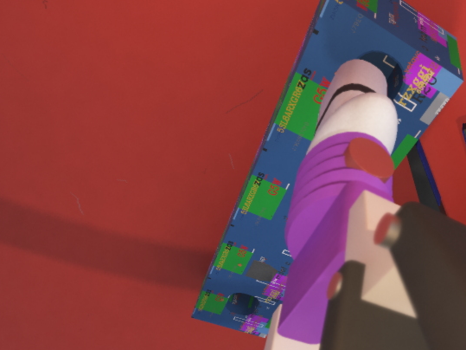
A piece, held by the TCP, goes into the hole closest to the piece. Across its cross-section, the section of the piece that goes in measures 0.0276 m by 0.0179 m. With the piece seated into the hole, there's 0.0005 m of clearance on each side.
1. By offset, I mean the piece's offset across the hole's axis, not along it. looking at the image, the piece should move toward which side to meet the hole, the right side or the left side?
the right side
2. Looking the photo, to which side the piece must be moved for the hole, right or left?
Right
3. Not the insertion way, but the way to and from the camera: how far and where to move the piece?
4.0 mm farther from the camera
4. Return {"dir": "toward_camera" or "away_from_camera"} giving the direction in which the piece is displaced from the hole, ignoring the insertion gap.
{"dir": "toward_camera"}
